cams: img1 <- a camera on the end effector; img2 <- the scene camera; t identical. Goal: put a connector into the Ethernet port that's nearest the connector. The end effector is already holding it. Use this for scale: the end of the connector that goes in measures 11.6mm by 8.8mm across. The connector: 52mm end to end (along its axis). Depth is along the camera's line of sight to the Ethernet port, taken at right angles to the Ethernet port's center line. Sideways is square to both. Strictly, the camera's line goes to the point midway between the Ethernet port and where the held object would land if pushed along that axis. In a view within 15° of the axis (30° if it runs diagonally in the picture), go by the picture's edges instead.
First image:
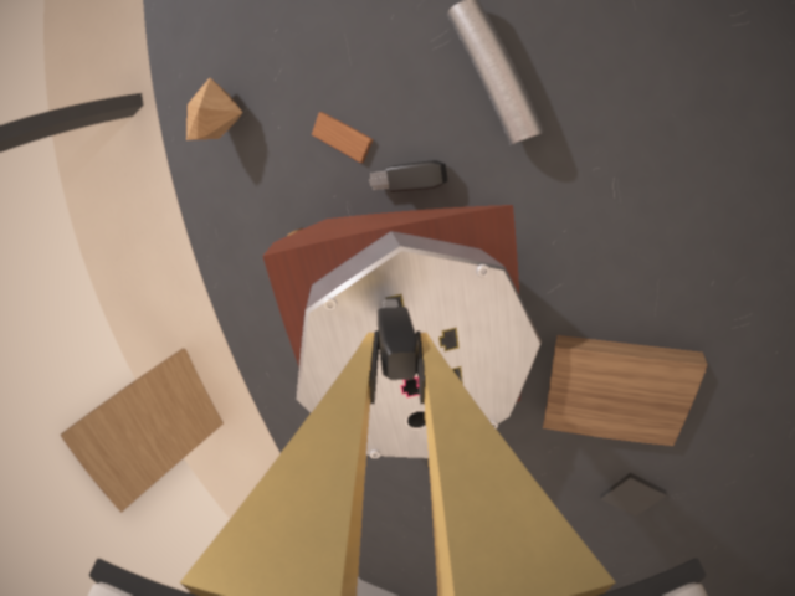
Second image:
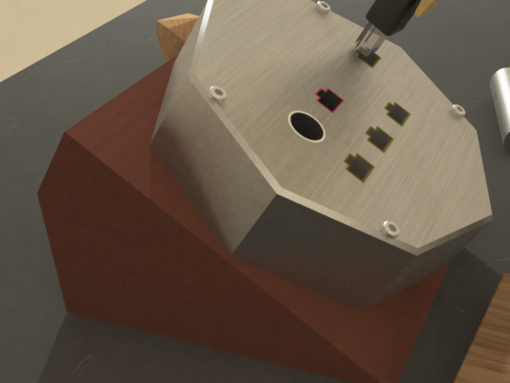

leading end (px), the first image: (389, 310)
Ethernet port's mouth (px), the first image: (396, 307)
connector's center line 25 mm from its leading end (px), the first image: (394, 333)
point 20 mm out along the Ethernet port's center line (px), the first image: (401, 324)
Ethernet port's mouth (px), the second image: (369, 57)
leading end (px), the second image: (366, 49)
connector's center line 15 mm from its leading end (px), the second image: (383, 23)
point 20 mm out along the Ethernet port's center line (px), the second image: (394, 23)
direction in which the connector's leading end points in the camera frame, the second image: [-0.43, 0.65, 0.63]
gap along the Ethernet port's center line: 2 mm
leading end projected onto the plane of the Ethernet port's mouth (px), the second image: (363, 52)
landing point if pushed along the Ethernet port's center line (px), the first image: (389, 308)
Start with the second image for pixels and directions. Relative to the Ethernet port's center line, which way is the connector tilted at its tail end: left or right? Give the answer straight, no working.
left
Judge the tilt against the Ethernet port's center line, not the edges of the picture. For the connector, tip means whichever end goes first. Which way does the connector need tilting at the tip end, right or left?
Left
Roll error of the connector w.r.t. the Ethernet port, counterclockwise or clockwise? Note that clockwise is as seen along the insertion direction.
clockwise
